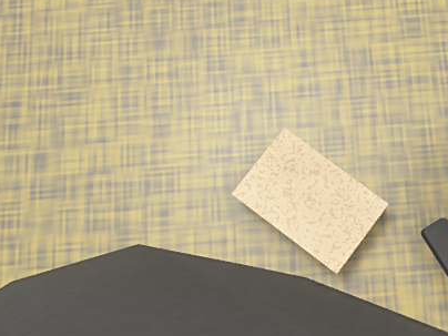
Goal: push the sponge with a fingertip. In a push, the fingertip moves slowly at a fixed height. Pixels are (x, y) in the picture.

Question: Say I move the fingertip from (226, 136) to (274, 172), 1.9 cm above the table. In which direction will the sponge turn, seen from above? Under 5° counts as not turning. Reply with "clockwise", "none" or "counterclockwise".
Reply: none
